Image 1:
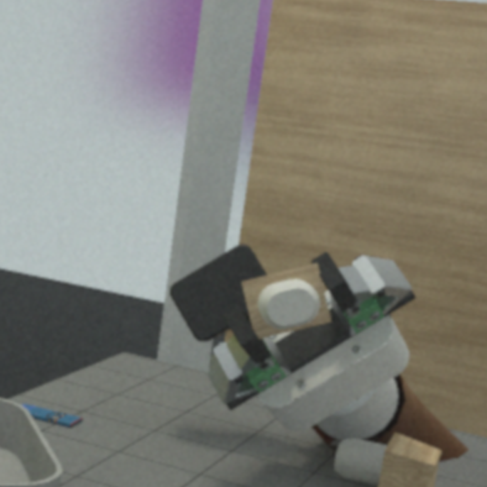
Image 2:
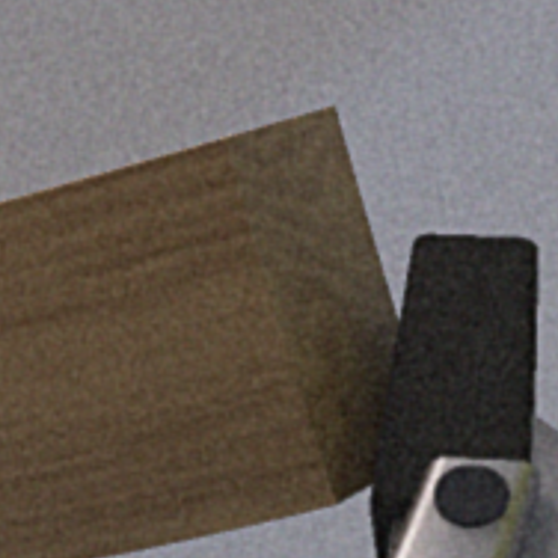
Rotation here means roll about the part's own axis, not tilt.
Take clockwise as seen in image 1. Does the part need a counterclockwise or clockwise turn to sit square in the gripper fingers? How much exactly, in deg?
19° counterclockwise
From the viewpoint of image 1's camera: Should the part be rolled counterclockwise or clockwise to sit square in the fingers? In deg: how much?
19° counterclockwise
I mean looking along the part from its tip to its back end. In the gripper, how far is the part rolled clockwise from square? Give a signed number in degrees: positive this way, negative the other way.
19
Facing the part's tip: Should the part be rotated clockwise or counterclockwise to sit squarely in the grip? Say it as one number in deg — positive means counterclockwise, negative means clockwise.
19
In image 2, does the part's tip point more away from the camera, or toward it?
Away
